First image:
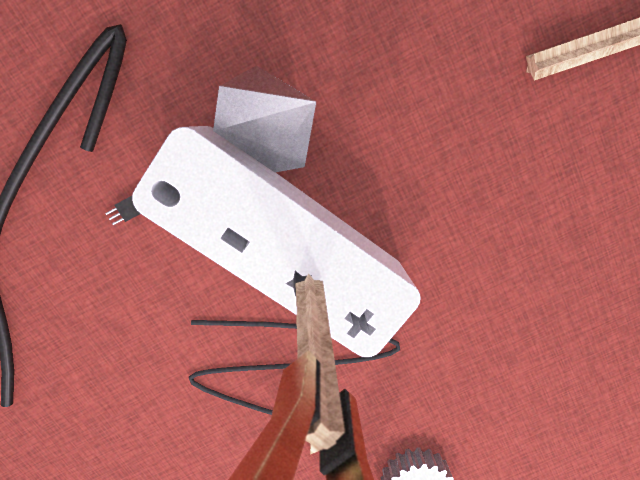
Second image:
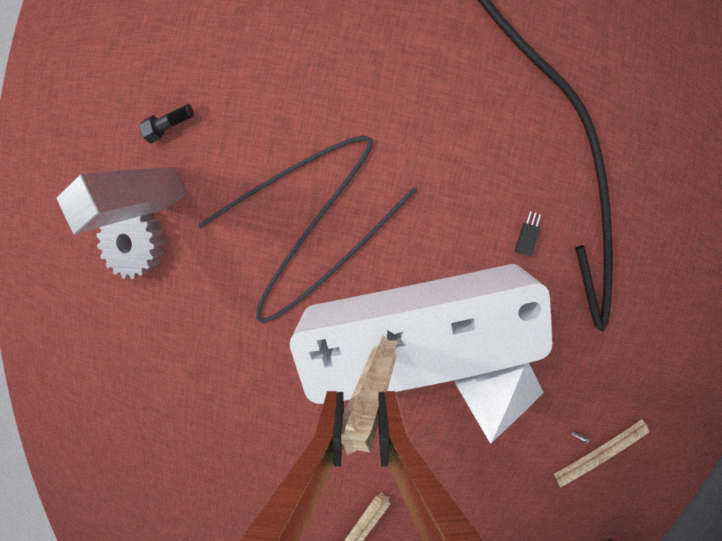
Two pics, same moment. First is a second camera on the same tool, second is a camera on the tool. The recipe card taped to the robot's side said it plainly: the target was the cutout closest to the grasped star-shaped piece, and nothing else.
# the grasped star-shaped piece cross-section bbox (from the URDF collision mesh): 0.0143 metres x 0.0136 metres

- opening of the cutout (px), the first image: [299, 283]
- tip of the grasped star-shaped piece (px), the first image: [309, 285]
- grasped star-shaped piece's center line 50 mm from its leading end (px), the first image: [315, 348]
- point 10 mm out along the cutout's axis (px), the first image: [299, 290]
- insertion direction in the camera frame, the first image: [-0.03, -0.27, 0.96]
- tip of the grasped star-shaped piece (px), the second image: [386, 347]
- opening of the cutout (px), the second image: [393, 340]
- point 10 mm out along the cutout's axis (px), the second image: [394, 348]
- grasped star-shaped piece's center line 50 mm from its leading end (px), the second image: [372, 386]
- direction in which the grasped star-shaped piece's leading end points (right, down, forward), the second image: [0.18, -0.18, 0.97]
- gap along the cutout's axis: 0.12 cm
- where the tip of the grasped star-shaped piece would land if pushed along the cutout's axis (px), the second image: [386, 346]
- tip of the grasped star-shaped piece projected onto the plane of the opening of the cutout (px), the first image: [309, 284]
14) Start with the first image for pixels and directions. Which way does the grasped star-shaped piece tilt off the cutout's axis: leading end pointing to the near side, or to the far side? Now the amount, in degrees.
near side, 9 deg
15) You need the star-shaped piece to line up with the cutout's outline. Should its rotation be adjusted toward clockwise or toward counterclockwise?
It should be adjusted toward counterclockwise.
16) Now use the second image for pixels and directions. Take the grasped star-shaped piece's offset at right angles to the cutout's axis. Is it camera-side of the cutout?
No.
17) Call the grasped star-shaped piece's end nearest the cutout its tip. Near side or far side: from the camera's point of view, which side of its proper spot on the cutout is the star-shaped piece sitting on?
Far side
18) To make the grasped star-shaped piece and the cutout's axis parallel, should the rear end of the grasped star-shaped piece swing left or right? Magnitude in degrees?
right, 8 deg
